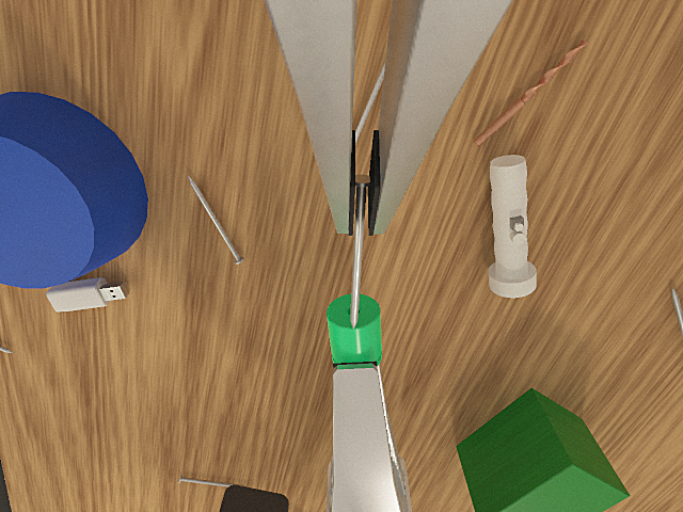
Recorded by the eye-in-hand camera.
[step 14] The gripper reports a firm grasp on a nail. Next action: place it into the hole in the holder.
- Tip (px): (353, 328)
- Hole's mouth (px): (353, 309)
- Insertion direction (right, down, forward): [0.08, 0.83, 0.54]
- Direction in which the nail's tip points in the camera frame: [-0.03, 0.83, 0.55]
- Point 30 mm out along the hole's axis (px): (347, 235)
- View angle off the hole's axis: 50 degrees
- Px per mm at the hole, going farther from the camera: 1.9
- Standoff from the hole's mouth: 1 mm
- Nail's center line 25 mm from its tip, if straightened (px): (348, 264)
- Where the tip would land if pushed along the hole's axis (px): (353, 331)
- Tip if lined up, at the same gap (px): (353, 307)
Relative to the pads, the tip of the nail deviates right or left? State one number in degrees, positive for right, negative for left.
-1
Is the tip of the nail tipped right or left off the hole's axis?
Left
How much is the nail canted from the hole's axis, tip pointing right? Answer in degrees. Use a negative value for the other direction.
-6
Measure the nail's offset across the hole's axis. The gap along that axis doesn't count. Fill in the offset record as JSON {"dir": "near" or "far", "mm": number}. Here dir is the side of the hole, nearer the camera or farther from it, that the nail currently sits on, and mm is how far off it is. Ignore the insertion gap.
{"dir": "near", "mm": 11}
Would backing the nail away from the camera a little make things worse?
No
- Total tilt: 6 degrees
